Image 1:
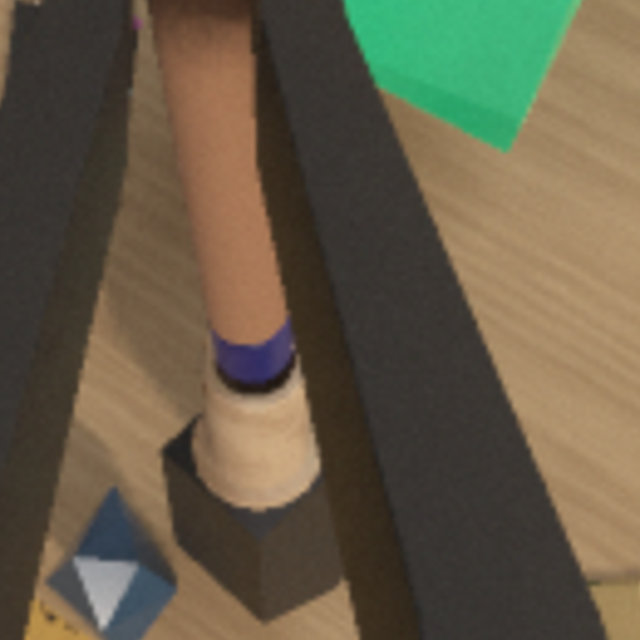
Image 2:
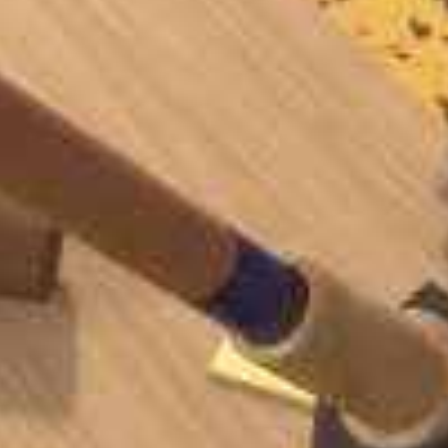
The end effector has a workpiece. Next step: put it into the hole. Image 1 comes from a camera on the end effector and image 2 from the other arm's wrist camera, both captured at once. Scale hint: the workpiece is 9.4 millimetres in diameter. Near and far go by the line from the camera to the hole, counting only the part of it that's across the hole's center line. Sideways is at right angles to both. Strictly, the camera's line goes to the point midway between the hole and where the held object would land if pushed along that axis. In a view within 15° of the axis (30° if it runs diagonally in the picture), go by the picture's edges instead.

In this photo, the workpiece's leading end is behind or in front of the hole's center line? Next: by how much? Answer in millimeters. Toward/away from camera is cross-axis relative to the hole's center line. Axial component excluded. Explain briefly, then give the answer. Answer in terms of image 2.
Image 2: leading end at (256, 295), hole at (271, 304)
Image 1: leading end at (253, 349), hole at (254, 359)
Let g be the gap along the axis, d the offset away from image 2's camera, and s the offset downward in image 2
s ≈ 0.0 mm
In image 2 it looks 1.9 mm out along the axis: 0.66 g + 0.75 d = 1.9
In image 1 it looks 0.0 mm across the axis (right is positive): 0.9 d + 0.43 s = 0.0
Solving: g = 2.9 mm, d = 0.0 mm
Answer: 0.0 mm
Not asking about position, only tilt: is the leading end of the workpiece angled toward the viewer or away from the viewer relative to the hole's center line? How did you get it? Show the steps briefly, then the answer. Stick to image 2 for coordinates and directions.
Leading end at (256, 295)
30 mm back along its center line: (88, 190)
If it were straight, that would be at (77, 190)
The difference has a component of 9.2 px toward the viewer
At about 7.01 px/mm, that's 9.2 / 7.01 = 1.3 mm
Its rear end leans asin(1.3 / 30) = 2° that way, so its leading end points away from the viewer
Answer: away
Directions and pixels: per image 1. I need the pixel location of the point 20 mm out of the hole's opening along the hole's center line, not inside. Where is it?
(251, 283)
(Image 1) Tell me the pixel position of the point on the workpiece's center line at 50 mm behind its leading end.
(219, 127)
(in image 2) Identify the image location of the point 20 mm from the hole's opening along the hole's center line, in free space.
(157, 238)
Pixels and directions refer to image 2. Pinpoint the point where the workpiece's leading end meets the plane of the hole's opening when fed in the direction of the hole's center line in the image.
(271, 304)
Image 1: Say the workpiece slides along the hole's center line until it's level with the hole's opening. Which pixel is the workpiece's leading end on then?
(254, 359)
